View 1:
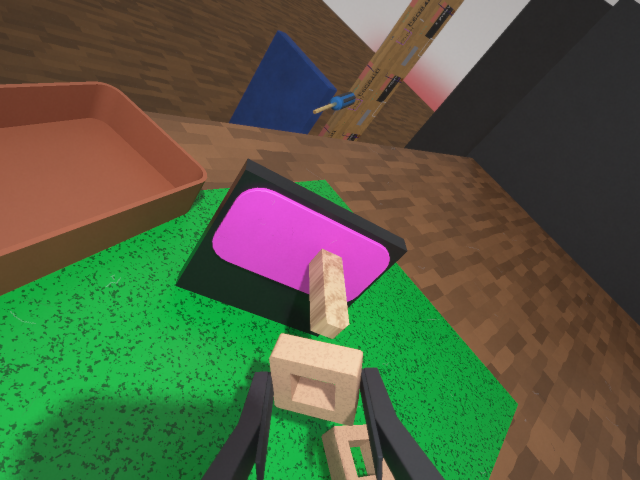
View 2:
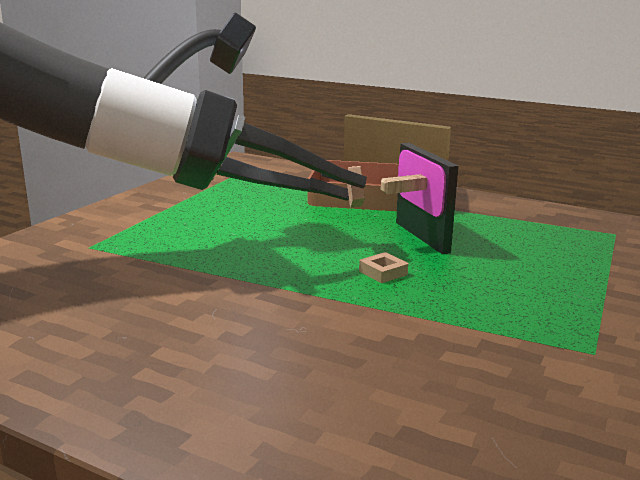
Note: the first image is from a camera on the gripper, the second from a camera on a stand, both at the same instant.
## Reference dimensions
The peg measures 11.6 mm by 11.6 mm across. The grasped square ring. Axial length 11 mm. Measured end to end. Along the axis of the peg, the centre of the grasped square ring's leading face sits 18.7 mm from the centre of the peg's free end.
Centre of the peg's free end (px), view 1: (330, 331)
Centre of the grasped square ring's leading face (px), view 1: (320, 367)
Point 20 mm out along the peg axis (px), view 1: (332, 375)
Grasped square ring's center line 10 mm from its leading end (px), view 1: (313, 391)
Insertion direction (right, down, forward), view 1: [-0.04, -0.66, 0.75]
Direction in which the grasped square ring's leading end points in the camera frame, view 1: [0.26, -0.57, 0.78]
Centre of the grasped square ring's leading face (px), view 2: (361, 186)
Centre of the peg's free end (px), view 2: (382, 186)
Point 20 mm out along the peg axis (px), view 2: (362, 188)
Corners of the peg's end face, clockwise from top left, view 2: (380, 181), (384, 183), (384, 191), (380, 189)
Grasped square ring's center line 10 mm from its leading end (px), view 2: (350, 187)
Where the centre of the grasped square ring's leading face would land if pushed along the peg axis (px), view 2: (379, 184)
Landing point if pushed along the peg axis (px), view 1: (318, 326)
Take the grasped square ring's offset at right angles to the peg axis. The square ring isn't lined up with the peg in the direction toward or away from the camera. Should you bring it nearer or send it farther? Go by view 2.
Nearer
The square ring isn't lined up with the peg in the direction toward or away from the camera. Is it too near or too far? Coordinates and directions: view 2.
Too far
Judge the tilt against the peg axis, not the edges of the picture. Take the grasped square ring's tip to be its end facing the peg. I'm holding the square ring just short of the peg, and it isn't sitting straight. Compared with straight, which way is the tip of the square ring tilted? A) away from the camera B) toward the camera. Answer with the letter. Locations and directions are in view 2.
B
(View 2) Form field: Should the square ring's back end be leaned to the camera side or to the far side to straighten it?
The back end should be leaned 18° to the camera side.
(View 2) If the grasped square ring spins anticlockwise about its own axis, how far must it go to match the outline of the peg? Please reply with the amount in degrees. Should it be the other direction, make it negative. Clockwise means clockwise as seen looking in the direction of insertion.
-34
